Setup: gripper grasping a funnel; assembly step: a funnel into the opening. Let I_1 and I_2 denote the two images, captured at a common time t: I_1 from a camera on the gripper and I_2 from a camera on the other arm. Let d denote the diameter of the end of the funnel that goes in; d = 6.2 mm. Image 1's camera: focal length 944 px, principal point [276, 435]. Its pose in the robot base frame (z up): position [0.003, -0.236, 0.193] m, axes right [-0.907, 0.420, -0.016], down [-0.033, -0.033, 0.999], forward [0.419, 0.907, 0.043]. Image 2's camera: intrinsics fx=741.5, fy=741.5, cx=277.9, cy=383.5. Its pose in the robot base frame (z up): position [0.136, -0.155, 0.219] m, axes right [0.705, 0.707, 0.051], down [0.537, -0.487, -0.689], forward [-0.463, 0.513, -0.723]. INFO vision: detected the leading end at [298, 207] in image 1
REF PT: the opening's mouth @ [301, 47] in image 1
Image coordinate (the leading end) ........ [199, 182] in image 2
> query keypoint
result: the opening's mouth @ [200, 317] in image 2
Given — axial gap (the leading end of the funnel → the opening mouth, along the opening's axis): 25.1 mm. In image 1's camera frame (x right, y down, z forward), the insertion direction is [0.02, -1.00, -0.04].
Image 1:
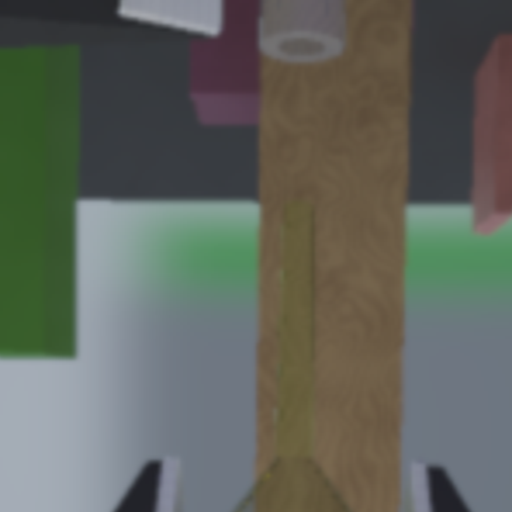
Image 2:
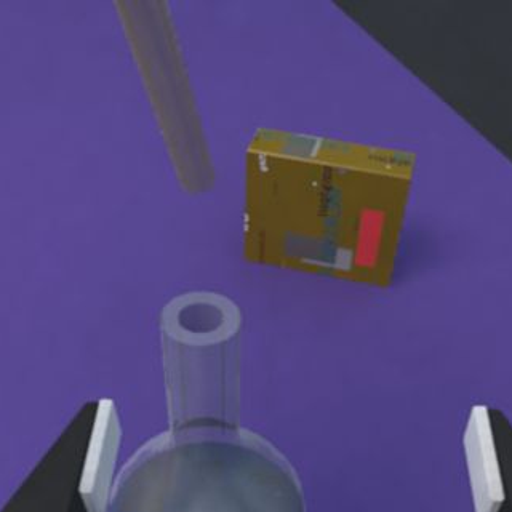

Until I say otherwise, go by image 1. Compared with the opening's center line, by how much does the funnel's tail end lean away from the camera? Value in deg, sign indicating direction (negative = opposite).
-14

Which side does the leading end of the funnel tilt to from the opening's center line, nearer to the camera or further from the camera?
Further

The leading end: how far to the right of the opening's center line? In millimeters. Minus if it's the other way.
0.0
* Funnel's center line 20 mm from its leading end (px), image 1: [296, 325]
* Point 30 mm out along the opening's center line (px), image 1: [298, 237]
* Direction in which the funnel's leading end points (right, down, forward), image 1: [0.02, -0.98, 0.21]
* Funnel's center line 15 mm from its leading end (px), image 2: [167, 84]
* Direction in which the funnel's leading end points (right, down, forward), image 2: [0.18, 0.61, 0.77]
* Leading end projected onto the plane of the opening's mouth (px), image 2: [203, 317]
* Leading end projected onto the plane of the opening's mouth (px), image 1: [301, 48]

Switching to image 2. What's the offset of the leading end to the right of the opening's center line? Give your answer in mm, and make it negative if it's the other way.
0.4
